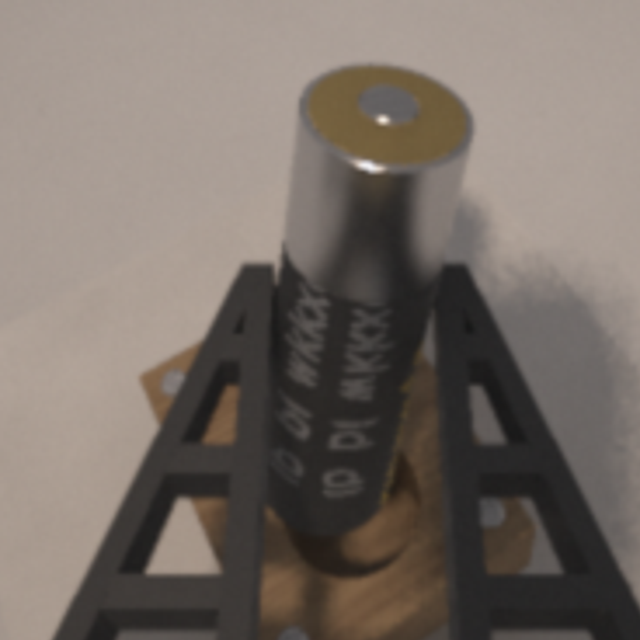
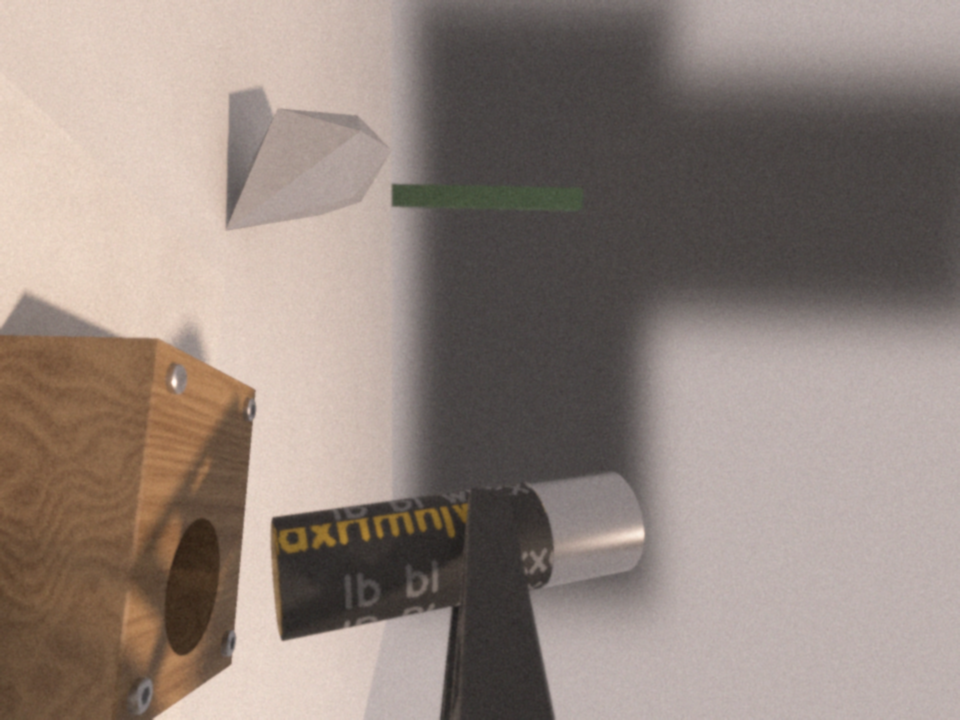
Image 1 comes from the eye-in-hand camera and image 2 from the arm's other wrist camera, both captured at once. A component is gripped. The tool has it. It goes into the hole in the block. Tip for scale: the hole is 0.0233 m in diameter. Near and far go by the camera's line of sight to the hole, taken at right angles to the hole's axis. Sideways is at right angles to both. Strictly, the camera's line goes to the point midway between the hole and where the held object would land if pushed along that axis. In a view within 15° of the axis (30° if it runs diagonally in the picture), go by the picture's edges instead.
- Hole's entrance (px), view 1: (351, 500)
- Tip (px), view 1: (323, 472)
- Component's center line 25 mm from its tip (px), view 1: (342, 365)
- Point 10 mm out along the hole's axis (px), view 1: (345, 482)
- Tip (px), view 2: (275, 578)
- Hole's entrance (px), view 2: (194, 584)
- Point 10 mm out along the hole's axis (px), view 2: (251, 585)
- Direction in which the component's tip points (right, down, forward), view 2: [-0.93, 0.06, -0.36]
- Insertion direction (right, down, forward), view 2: [-1.00, -0.02, -0.01]
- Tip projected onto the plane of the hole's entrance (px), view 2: (190, 576)
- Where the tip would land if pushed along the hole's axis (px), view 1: (333, 500)

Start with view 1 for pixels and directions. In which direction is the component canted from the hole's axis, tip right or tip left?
Left

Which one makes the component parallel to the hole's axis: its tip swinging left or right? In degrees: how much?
17° right

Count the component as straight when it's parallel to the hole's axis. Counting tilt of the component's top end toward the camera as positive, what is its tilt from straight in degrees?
-12°

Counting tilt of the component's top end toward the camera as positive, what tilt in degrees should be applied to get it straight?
12°

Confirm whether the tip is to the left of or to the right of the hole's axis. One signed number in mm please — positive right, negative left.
-2.7

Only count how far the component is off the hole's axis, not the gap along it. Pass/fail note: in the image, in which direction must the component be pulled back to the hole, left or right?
Right

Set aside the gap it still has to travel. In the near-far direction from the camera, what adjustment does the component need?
Move it nearer the camera.

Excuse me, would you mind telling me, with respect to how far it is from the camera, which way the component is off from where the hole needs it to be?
Too far from the camera
